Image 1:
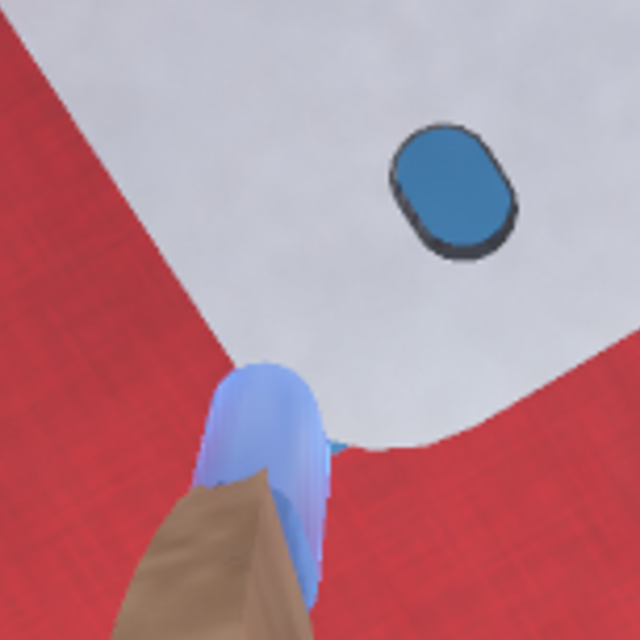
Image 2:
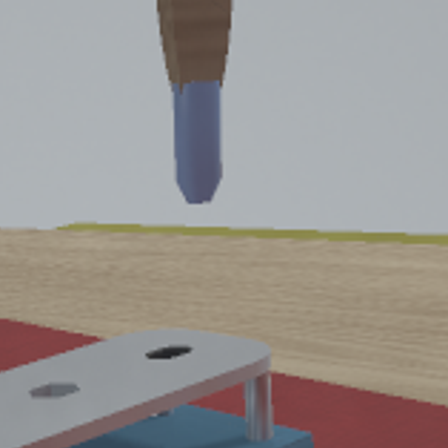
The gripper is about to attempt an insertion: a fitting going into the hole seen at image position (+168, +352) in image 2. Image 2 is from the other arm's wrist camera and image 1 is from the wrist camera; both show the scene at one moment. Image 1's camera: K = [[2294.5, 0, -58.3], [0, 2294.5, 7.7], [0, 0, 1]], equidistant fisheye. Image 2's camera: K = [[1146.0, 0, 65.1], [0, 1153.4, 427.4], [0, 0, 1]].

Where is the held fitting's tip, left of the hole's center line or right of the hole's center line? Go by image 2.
Right
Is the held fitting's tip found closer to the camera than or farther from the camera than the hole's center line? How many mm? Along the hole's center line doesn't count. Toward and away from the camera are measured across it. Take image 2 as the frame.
8.7 mm closer
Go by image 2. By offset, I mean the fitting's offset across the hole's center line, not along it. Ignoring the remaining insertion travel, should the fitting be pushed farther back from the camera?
Yes.
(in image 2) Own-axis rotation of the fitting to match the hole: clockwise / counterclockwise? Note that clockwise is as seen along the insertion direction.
Counterclockwise
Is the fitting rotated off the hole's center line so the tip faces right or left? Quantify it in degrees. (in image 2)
2.8 degrees left
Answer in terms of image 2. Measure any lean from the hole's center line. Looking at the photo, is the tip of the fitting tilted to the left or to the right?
To the left.
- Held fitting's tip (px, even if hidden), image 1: (275, 407)
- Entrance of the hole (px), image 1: (453, 193)
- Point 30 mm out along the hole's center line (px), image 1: (458, 317)
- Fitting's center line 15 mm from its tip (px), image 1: (257, 516)
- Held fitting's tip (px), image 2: (199, 202)
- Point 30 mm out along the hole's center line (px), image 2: (155, 193)
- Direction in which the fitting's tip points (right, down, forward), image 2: [0.06, 0.95, 0.30]
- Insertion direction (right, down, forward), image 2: [0.11, 0.94, 0.31]
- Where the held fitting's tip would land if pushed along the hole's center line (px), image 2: (210, 361)
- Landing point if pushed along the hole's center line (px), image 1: (304, 274)
